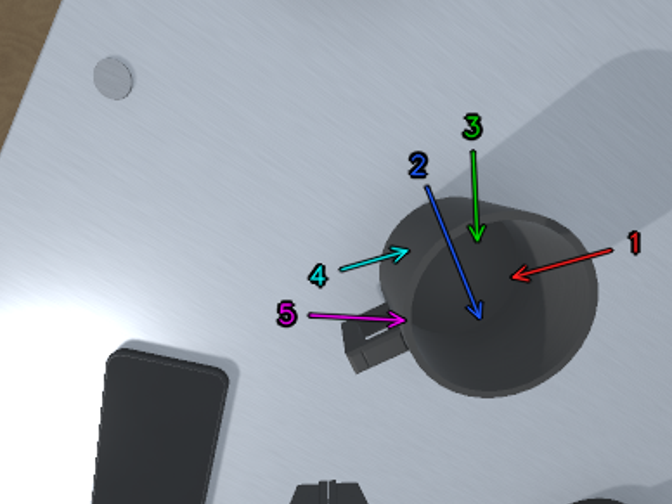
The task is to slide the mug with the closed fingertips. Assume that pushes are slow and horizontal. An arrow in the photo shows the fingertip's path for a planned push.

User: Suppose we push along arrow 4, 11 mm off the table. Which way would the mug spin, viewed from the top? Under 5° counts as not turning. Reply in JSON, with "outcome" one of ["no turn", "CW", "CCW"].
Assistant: {"outcome": "CW"}
